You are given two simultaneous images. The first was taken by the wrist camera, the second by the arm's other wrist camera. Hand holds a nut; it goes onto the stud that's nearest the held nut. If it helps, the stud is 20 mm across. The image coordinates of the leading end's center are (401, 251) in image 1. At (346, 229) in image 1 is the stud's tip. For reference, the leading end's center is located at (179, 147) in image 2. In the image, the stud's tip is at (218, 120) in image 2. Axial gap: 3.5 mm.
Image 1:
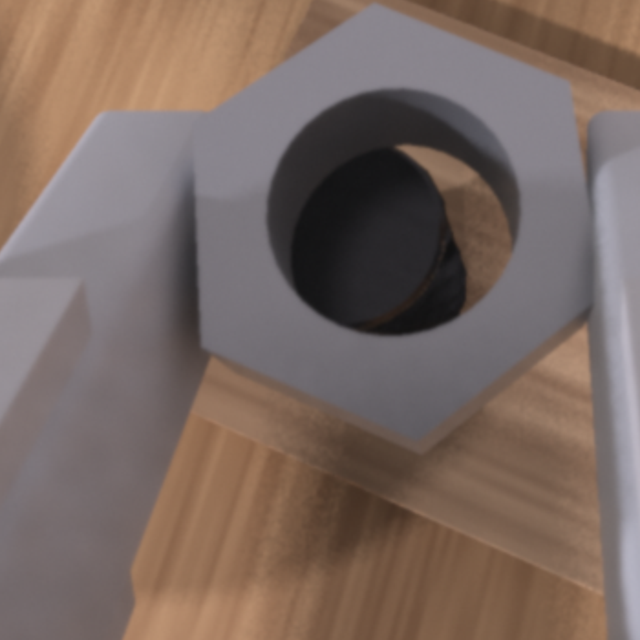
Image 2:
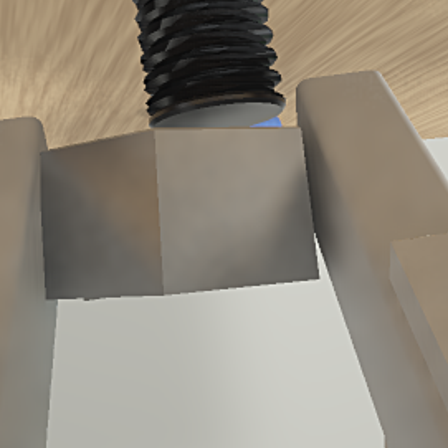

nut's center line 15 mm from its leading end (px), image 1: (395, 213)
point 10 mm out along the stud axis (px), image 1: (331, 209)
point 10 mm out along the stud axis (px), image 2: (229, 194)
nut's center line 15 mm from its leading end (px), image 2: (187, 268)
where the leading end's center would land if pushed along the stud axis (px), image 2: (176, 121)
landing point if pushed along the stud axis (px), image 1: (405, 257)

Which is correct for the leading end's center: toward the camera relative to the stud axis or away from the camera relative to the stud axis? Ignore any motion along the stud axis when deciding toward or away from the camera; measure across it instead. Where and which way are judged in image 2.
toward

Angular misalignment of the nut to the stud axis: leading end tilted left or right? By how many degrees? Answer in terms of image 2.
right, 4°

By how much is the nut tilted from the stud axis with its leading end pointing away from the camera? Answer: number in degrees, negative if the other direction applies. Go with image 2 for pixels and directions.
-2

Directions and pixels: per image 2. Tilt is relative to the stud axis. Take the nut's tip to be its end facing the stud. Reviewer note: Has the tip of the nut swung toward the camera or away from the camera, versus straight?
The tip has swung 2° toward the camera.
